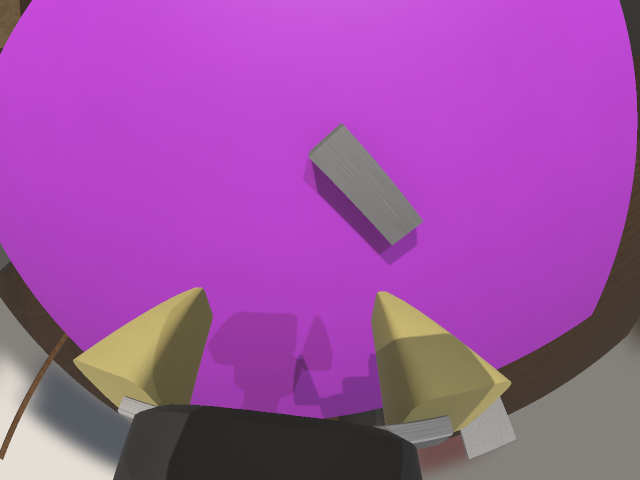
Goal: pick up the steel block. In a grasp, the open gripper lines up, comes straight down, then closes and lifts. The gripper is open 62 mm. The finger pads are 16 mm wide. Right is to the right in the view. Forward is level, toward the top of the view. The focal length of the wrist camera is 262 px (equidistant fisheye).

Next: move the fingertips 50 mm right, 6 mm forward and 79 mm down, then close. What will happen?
It slips out as the fingers close.

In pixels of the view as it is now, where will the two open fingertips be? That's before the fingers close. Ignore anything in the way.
(331, 204) and (427, 207)

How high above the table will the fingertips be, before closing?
8 mm
